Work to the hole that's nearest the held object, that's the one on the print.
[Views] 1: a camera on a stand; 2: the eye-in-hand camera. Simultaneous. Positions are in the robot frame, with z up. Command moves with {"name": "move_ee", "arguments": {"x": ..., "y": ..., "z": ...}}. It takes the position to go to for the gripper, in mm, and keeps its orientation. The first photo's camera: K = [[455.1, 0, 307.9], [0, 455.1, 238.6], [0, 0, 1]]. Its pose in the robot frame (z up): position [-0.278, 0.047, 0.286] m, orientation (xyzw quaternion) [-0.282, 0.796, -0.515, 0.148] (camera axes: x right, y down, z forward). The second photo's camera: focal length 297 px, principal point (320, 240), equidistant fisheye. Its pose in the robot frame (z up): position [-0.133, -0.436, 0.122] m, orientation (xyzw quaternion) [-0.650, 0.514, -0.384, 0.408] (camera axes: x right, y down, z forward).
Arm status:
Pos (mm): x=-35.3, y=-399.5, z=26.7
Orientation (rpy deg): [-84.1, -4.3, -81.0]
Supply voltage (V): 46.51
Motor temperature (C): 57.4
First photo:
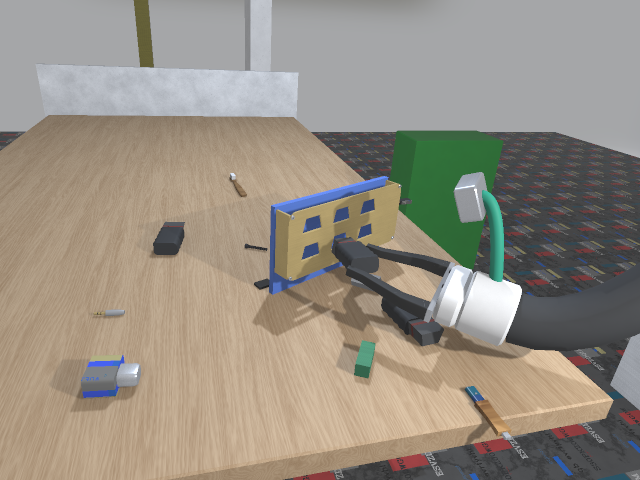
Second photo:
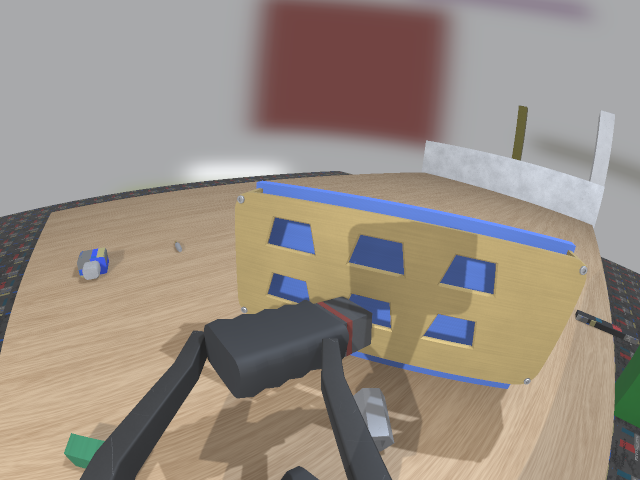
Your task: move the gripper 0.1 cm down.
{"name": "move_ee", "arguments": {"x": -35.3, "y": -399.5, "z": 25.7}}

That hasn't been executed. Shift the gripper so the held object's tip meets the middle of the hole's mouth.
{"name": "move_ee", "arguments": {"x": -26.7, "y": -407.1, "z": 26.3}}

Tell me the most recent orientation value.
[-84.1, -4.3, -81.0]
